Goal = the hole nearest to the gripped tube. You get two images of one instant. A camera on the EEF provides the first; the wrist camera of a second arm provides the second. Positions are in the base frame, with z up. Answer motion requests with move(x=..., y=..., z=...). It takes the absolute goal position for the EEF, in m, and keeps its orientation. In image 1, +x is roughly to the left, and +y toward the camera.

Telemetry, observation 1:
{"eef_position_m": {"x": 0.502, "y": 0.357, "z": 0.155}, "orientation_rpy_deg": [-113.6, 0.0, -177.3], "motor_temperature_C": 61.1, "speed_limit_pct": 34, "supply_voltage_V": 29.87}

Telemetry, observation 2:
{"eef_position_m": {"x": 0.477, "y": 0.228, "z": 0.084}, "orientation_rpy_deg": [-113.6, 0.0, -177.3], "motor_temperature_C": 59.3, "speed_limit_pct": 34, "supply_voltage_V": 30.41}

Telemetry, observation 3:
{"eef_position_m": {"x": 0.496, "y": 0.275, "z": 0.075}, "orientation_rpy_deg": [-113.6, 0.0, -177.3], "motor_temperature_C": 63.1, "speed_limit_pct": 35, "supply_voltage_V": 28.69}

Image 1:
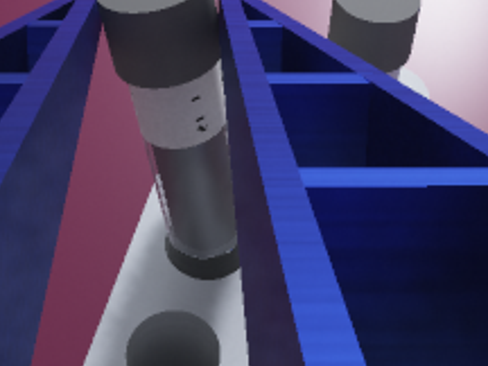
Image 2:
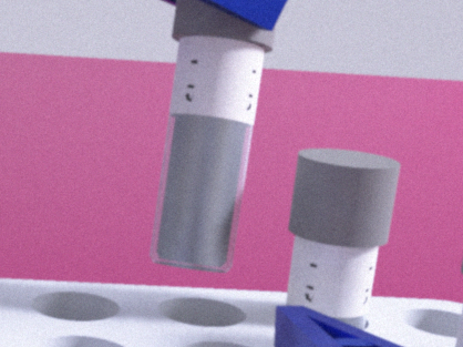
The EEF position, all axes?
{"x": 0.496, "y": 0.275, "z": 0.075}
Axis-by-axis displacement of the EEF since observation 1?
{"x": -0.006, "y": -0.082, "z": -0.080}
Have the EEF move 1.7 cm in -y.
move(x=0.496, y=0.258, z=0.075)
